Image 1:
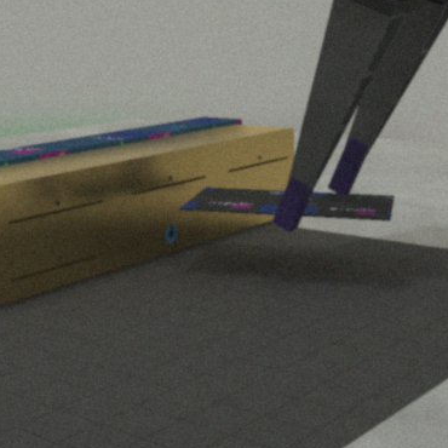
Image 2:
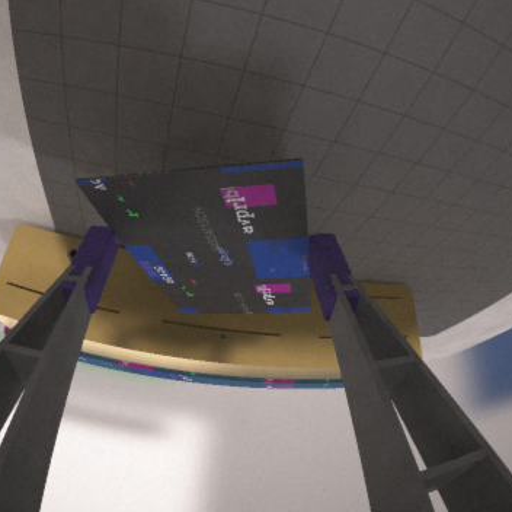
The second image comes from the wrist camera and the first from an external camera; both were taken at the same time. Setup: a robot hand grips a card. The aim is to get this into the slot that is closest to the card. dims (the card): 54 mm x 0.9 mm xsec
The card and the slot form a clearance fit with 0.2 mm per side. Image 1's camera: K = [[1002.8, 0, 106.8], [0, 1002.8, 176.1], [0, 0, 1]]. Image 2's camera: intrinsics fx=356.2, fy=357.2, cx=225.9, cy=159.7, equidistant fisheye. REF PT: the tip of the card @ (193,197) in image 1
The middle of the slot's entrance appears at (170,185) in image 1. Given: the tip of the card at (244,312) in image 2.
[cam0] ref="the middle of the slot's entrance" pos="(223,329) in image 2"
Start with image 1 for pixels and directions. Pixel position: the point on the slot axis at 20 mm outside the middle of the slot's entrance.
(205,189)

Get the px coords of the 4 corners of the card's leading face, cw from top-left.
(180,207), (204,187), (204,189), (179,209)

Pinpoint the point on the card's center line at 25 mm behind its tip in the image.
(248,200)

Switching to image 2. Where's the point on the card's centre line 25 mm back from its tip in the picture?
(232,288)

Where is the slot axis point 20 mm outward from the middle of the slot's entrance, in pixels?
(234,317)

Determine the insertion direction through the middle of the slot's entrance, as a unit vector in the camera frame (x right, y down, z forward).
[-0.22, 0.66, 0.72]

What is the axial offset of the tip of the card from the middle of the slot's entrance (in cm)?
1.68

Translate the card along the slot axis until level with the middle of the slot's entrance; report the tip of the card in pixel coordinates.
(234,323)

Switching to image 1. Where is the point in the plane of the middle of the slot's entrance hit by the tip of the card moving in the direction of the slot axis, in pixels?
(163,194)

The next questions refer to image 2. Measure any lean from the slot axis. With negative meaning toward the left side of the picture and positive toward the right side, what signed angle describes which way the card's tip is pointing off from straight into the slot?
+25°

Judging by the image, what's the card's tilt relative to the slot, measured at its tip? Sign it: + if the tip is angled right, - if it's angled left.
25°

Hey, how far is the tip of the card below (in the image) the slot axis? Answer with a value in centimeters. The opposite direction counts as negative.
-0.32

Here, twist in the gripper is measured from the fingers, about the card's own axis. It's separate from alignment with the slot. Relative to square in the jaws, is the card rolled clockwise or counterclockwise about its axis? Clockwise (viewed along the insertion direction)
Clockwise

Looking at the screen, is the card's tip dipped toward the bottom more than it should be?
Yes

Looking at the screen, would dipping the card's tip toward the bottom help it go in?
No

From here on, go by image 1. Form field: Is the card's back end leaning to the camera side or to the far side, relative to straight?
The back end leans 25° to the far side.

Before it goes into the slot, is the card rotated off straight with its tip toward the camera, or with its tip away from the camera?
It's rotated with its tip toward the camera.
